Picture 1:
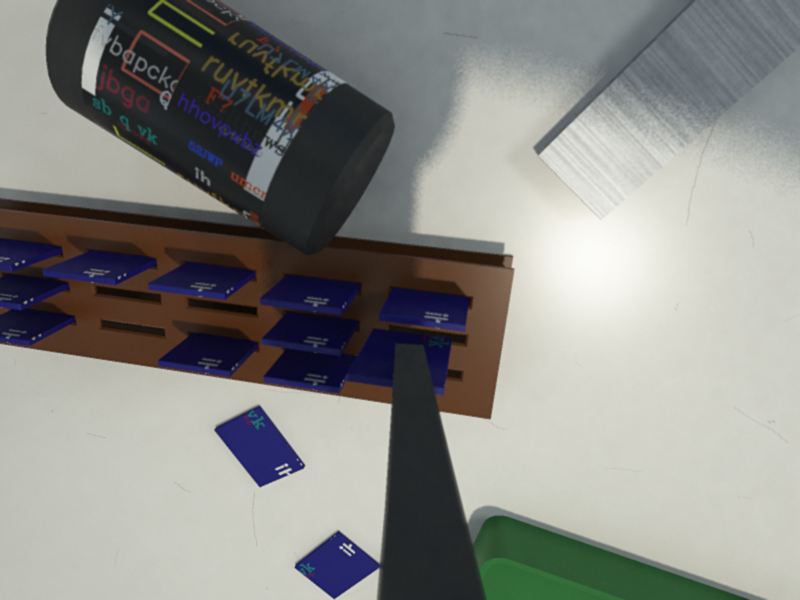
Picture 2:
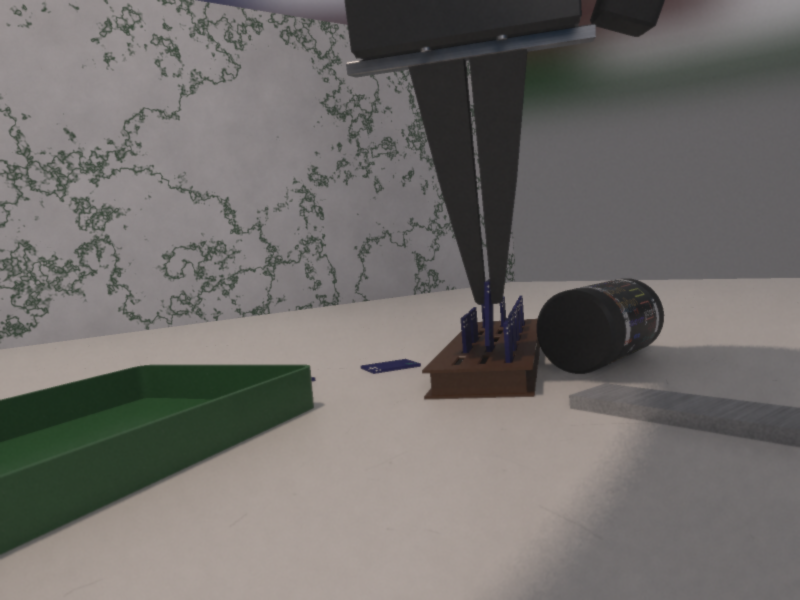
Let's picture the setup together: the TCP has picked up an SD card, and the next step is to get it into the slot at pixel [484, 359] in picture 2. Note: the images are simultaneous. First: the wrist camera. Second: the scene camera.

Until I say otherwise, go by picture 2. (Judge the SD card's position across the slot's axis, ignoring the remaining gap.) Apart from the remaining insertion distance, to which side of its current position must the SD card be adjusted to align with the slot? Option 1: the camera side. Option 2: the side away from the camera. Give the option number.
1
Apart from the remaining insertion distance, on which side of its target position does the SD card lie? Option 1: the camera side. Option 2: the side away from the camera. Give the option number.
2
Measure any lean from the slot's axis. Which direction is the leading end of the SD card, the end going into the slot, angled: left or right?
left
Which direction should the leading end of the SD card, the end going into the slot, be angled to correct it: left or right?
right
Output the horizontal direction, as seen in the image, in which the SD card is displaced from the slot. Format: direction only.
right
